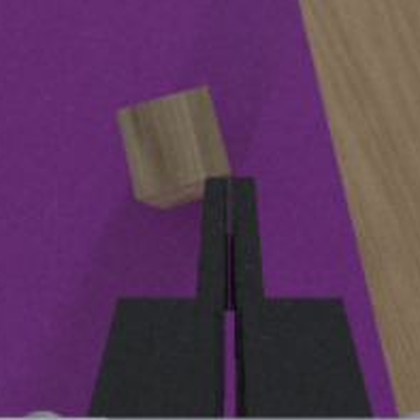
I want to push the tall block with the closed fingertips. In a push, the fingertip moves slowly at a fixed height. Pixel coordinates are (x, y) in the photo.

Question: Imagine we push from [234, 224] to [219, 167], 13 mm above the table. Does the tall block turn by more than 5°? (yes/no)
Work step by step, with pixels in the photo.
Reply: In the photo, it goes mostly up.
The center of mass is at [182, 156]. Projected to the push's height, it's at [188, 164].
The push's line passes right of the center of mass.
Pushing up, right of the center of mass, turns it counterclockwise.
Answer: yes
